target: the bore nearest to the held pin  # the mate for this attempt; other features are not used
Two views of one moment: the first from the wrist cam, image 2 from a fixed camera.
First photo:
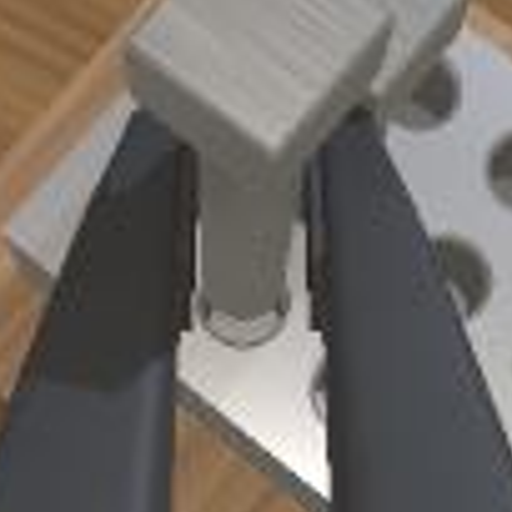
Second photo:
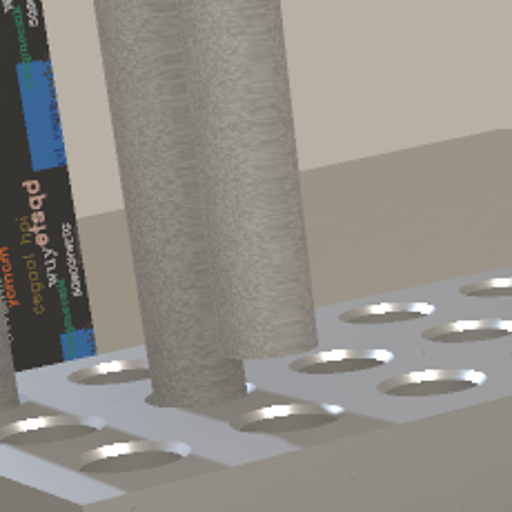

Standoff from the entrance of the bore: 7.3 mm
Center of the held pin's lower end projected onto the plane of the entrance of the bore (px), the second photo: (278, 418)
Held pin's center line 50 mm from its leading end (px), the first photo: (250, 159)
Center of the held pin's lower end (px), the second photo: (269, 348)
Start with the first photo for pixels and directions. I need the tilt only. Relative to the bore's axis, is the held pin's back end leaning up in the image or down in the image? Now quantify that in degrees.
Down, 1 degree
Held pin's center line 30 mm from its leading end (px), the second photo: (234, 50)
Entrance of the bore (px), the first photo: (243, 300)
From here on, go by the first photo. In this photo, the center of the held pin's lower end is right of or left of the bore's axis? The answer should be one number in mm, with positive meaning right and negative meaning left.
0.0
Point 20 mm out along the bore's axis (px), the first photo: (242, 261)
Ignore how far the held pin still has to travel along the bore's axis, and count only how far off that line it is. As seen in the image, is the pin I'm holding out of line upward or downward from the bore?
upward
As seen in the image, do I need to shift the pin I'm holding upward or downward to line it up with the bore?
downward
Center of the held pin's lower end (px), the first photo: (242, 279)
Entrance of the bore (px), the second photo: (287, 418)
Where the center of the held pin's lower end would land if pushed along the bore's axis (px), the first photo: (243, 293)
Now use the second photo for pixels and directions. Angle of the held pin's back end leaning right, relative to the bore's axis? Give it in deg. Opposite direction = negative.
1
